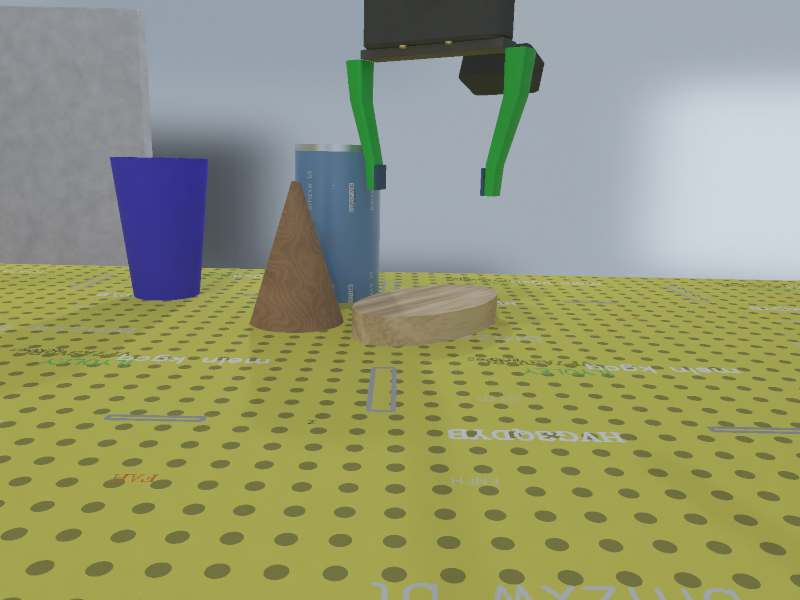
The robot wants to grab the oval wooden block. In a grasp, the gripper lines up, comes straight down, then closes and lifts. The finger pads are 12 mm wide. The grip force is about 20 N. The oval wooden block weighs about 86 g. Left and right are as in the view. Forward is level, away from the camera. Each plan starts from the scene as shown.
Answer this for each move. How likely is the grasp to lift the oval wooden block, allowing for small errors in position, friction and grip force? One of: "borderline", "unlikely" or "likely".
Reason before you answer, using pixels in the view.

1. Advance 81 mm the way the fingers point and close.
Open fingertips: [379, 302] and [478, 319]
Their height above the table: 10 mm
Way in: clear.
The fingers overlap it by 8 mm from their tips.
Width at the pads: 73 mm
Once gripped, the pads press on it head-on.
Weight: about 86 g
Center of mass: [428, 311], 2 mm horizontally from the middle of where it's gripped
The pads can hold that.
Answer: likely

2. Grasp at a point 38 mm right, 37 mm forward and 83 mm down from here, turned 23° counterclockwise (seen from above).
Open fingertips: [422, 300] and [530, 307]
Their height above the table: 8 mm
Way in: a finger hits the oval wooden block at [420, 287].
Answer: unlikely

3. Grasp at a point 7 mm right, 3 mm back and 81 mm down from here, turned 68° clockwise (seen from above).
Open fingertips: [426, 325] and [446, 299]
Their height above the table: 10 mm
Way in: a finger hits the oval wooden block at [417, 313].
Answer: unlikely

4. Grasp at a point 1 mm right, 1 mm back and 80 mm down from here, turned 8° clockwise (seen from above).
Open fingertips: [385, 300] and [475, 320]
Their height above the table: 11 mm
Way in: clear.
The fingers overlap it by 8 mm from their tips.
Width at the pads: 73 mm
Once gripped, the pads press on it head-on.
Weight: about 86 g
Center of mass: [428, 311], 2 mm horizontally from the middle of where it's gripped
The pads can hold that.
Answer: likely

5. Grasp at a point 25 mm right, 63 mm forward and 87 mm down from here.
Open fingertips: [412, 294] and [501, 308]
Their height above the table: 4 mm
Way in: clear.
The fingers overlap it by 15 mm from their tips.
They only catch its edge, so the first finger pushes it aside.
Answer: unlikely

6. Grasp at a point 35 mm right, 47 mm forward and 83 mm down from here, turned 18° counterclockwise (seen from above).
Open fingertips: [418, 296] and [523, 304]
Their height above the table: 8 mm
Way in: clear.
The fingers overlap it by 11 mm from their tips.
They meet a corner or a slope.
That's too steep for friction to hold.
Answer: unlikely
